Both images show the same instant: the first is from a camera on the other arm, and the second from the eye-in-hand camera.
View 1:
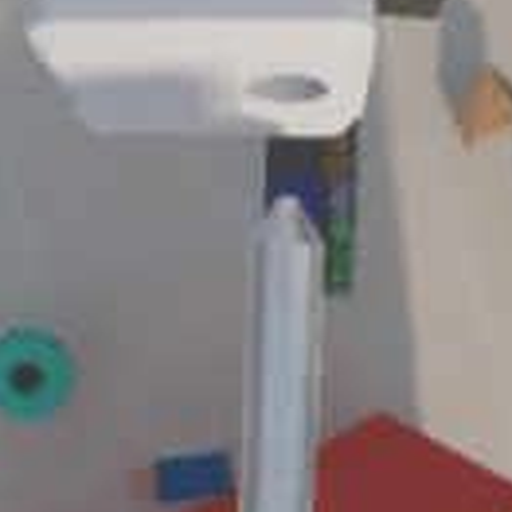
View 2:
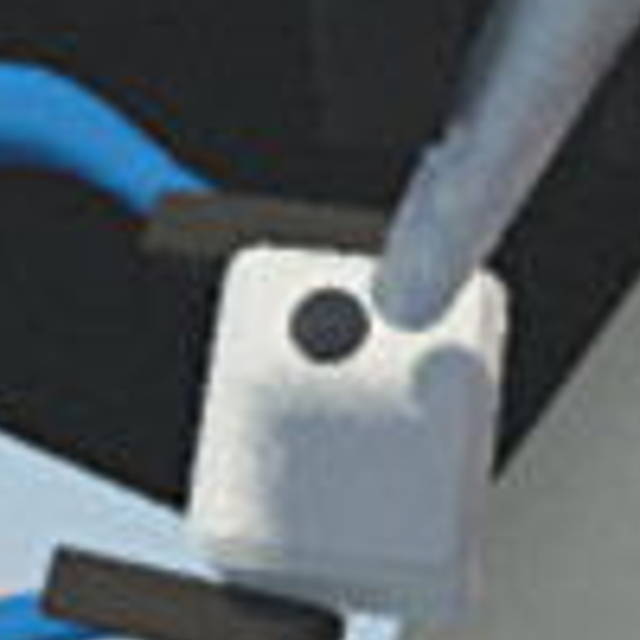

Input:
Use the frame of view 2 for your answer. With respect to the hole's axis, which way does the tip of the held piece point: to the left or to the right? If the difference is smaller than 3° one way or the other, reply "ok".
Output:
Left

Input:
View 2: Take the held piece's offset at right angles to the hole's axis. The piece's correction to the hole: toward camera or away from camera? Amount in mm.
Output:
Away from camera, 2 mm.

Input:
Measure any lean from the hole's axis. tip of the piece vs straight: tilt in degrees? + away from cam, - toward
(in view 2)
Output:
+4°

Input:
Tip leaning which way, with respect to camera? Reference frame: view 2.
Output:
Away from the camera.
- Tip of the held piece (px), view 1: [287, 197]
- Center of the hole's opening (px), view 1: [287, 89]
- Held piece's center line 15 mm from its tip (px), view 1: [282, 360]
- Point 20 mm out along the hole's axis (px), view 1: [283, 317]
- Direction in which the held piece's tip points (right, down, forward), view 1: [0.03, -1.00, 0.09]
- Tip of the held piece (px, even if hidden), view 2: [404, 305]
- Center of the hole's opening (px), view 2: [328, 325]
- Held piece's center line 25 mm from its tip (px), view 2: [460, 202]
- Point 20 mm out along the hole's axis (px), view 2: [306, 246]
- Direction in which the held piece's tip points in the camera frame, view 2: [-0.14, 0.24, 0.96]
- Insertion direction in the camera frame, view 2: [0.05, 0.27, 0.96]
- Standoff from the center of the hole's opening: 8 mm
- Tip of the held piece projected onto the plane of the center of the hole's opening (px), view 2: [407, 334]
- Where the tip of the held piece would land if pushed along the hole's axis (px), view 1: [287, 114]
